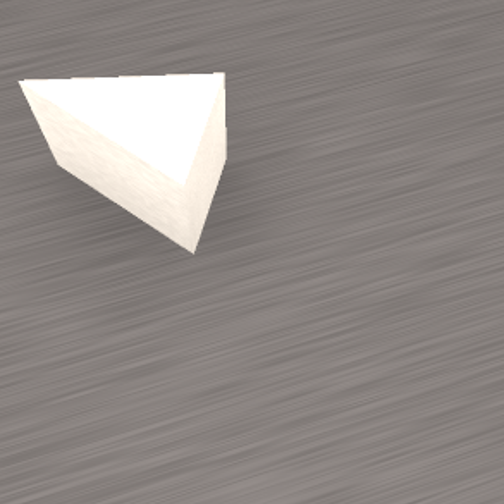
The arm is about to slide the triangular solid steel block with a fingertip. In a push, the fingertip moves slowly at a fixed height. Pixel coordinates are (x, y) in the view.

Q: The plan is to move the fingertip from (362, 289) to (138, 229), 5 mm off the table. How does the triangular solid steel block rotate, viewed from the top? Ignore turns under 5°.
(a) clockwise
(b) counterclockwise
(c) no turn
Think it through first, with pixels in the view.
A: In the view, it goes mostly left.
The center of mass is at (151, 155). Projected to the push's height, it's at (157, 183).
The push's line passes below the center of mass.
Pushing left, below the center of mass, turns it clockwise.
Answer: a
